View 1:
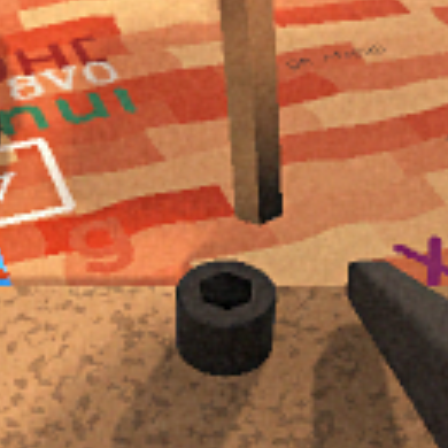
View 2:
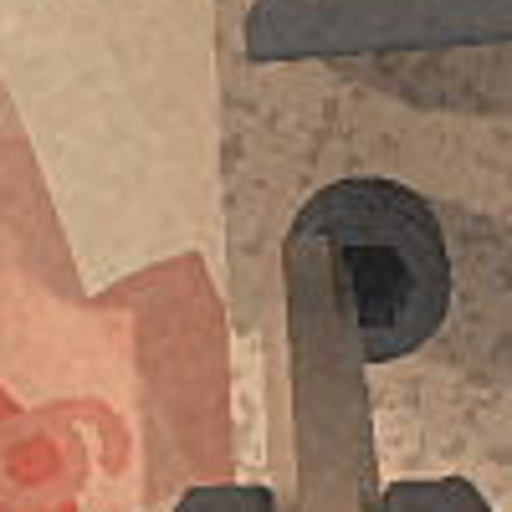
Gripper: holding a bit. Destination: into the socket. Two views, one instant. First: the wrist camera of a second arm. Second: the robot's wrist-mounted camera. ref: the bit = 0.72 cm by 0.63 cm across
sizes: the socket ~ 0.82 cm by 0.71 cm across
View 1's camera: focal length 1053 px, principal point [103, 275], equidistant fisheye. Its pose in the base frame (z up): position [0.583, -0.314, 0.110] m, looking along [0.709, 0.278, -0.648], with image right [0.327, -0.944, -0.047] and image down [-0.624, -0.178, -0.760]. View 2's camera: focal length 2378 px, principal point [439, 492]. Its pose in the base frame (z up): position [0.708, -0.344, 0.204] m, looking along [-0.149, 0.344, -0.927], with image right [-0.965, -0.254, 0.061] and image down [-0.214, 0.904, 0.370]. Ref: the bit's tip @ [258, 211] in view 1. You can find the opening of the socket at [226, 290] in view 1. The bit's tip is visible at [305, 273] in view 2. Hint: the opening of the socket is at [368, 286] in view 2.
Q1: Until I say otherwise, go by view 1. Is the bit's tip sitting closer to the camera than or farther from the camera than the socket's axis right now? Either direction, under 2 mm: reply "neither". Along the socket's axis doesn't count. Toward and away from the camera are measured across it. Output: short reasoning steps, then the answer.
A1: View 1: tip at [258, 211], socket at [226, 290]
View 2: tip at [305, 273], socket at [368, 286]
Let g be the gap along the axis, d the offset away from view 1's camera, and s the offset to the right in view 1
s ≈ 3.8 mm
In view 1 it looks 10.8 mm out along the axis: 0.75 g + 0.66 d - 0.01 s = 10.8
In view 2 it looks -4.8 mm across the axis (right is positive): -0.99 d + 0.16 s = -4.8
Solving: g = 9.6 mm, d = 5.5 mm
Answer: farther
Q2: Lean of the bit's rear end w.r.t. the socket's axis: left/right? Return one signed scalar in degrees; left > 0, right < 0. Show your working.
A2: Tip at [258, 211]
30 mm back along its center line: [246, 12]
If it were straight, that would be at [267, 9]
The difference has a component of 20.8 px left
At about 8.46 px/mm, that's 20.8 / 8.46 = 2.5 mm
Its rear end leans asin(2.5 / 30) = 5° that way, so its tip points right
Answer: +5
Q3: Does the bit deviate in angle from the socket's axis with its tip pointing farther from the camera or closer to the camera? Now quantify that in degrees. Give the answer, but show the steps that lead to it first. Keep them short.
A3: Tip at [258, 211]
30 mm back along its center line: [246, 12]
If it were straight, that would be at [267, 9]
The difference has a component of 3.0 px closer to the camera
At about 3.68 px/mm, that's 3.0 / 3.68 = 0.8 mm
Its rear end leans asin(0.8 / 30) = 2° that way, so its tip points farther from the camera
Answer: farther, 2°
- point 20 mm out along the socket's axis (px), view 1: [230, 169]
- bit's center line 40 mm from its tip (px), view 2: [326, 502]
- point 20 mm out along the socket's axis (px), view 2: [377, 363]
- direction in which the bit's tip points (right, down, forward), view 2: [-0.08, -0.45, 0.89]
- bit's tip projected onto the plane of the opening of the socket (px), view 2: [304, 239]
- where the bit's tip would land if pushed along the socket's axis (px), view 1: [255, 266]
